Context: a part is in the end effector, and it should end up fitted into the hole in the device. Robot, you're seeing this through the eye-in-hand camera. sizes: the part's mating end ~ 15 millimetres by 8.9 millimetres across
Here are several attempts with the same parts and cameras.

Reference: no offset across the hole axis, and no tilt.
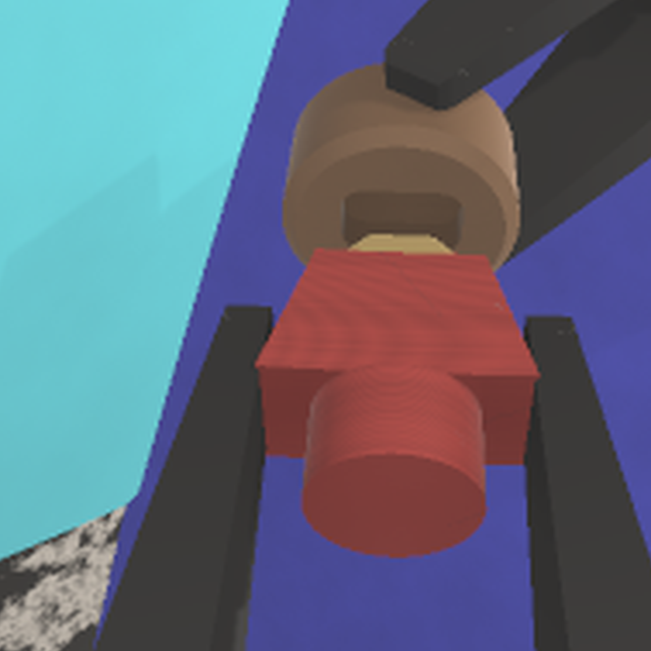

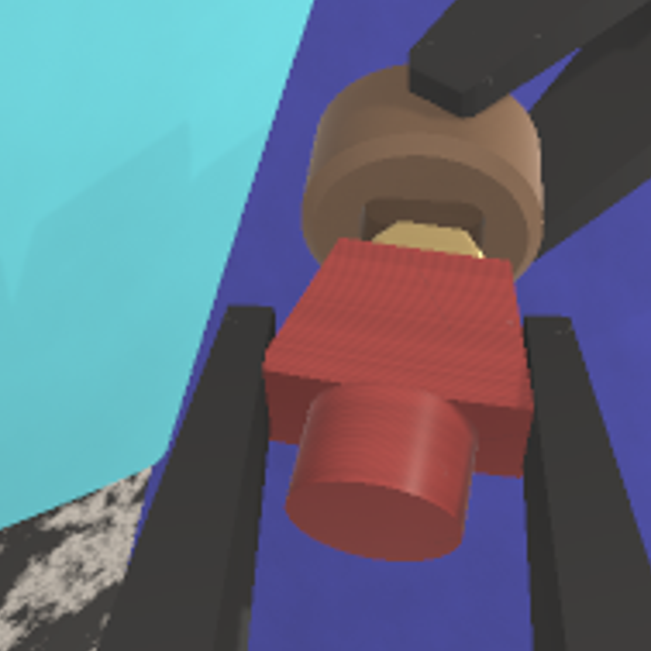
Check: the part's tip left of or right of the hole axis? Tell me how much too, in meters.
0.0013 m right

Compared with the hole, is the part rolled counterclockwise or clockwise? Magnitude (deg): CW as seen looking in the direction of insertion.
0°

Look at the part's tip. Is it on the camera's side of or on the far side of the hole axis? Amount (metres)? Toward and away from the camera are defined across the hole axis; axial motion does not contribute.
0.0014 m to the camera's side

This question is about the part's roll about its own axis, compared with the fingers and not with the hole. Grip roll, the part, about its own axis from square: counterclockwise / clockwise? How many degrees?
1° counterclockwise

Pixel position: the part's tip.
[430, 240]

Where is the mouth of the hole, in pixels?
[422, 229]

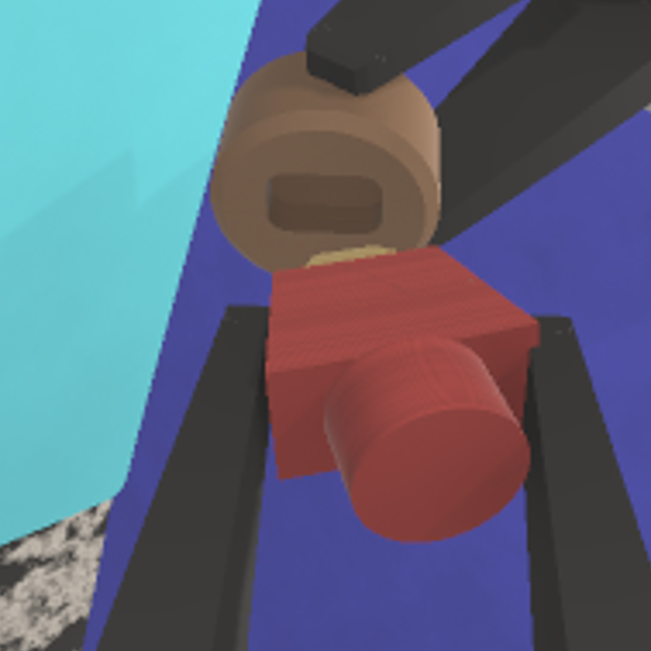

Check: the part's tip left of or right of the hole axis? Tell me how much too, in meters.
0.0041 m right

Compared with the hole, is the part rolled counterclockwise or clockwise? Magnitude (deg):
1° counterclockwise

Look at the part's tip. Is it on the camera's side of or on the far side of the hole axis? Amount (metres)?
0.0008 m to the far side

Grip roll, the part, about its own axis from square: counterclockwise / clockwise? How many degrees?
3° counterclockwise

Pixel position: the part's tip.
[346, 268]

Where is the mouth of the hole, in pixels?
[324, 204]

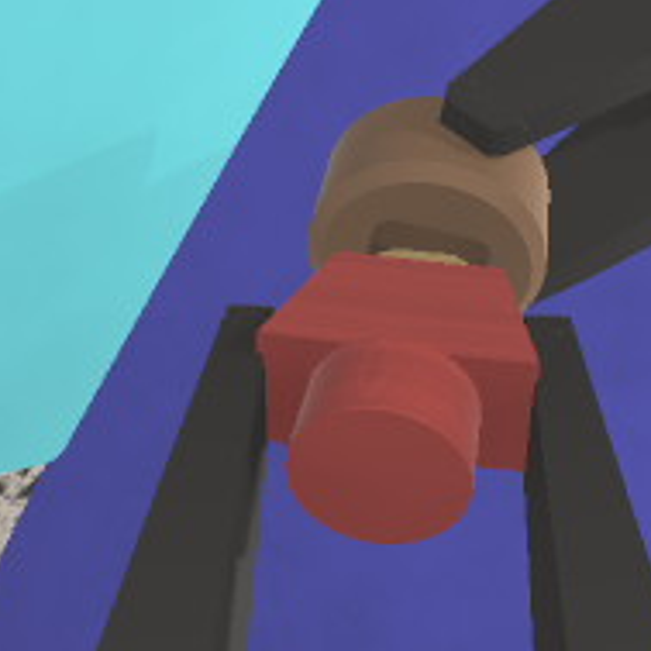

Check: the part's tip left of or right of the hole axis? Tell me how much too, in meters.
0.0005 m left

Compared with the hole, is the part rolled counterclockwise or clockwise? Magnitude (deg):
10° counterclockwise

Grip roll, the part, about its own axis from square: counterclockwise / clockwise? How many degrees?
1° clockwise

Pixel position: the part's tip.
[423, 270]

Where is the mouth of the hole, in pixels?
[428, 259]
